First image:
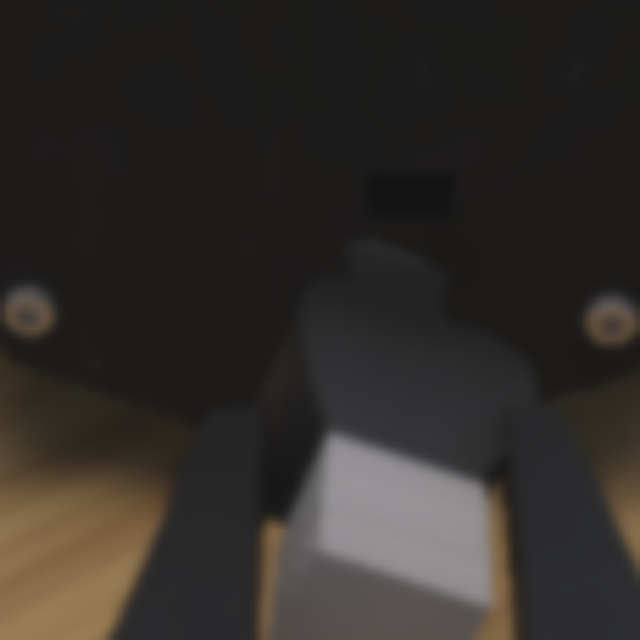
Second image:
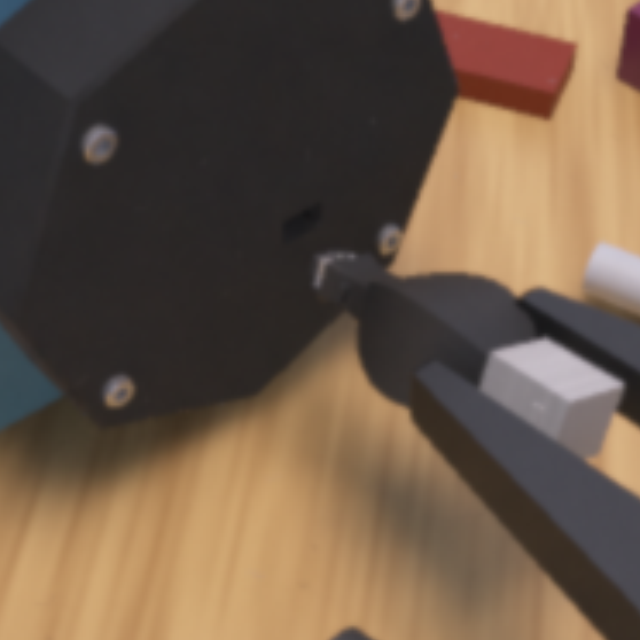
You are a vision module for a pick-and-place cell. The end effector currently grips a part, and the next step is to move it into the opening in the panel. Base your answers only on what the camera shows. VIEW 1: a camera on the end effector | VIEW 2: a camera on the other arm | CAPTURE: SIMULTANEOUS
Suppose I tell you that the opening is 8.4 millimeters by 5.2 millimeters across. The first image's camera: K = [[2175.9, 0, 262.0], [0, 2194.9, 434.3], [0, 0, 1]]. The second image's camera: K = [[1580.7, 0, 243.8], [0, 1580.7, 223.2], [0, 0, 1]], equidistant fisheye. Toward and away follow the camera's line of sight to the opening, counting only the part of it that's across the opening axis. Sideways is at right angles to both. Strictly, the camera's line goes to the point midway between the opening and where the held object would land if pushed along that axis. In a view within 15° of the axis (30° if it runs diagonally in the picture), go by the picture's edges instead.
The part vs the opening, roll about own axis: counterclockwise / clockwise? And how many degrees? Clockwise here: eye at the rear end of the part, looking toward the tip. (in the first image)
21.2° clockwise
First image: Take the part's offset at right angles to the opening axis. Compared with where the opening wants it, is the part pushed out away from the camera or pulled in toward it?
Pushed out
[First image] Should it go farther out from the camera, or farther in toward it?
Farther in toward the camera, 2.5 mm.
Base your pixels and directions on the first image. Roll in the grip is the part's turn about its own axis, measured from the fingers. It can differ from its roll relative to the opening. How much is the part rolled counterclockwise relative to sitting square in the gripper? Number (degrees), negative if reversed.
-21.4
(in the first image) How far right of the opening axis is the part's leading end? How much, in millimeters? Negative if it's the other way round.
-1.9
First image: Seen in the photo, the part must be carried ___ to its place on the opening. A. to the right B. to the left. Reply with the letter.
A
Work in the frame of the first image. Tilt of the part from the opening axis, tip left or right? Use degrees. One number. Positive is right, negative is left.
-0.5
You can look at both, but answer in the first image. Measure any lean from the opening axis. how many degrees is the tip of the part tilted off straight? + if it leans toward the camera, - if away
-5.9°
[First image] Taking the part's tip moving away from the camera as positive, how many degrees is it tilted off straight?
5.9°
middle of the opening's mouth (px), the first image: (412, 196)
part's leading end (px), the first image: (389, 260)
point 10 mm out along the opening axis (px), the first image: (409, 257)
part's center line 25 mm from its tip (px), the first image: (384, 405)
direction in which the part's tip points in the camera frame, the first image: [0.07, -0.56, 0.83]
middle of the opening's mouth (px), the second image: (302, 223)
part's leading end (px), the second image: (321, 261)
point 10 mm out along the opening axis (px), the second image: (343, 254)
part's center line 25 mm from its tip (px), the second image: (431, 331)
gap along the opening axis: 7.1 mm
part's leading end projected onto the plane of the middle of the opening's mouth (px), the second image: (293, 239)
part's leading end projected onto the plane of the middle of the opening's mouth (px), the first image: (391, 217)
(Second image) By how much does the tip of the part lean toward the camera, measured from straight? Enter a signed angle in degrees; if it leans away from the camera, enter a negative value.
-4.2°
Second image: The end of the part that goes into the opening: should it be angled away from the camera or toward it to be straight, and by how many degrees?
Toward the camera, 4.2°
